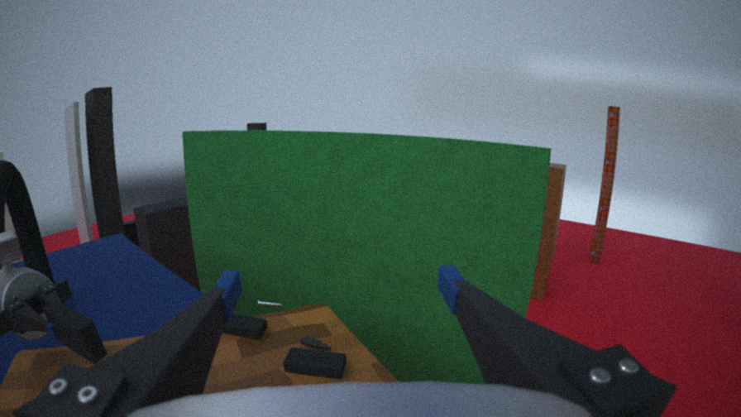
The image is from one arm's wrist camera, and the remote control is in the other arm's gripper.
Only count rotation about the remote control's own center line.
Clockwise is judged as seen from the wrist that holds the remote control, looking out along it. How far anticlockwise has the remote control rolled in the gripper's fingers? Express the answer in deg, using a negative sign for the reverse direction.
-4.1
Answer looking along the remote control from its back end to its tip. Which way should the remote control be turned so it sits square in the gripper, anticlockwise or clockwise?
Anticlockwise
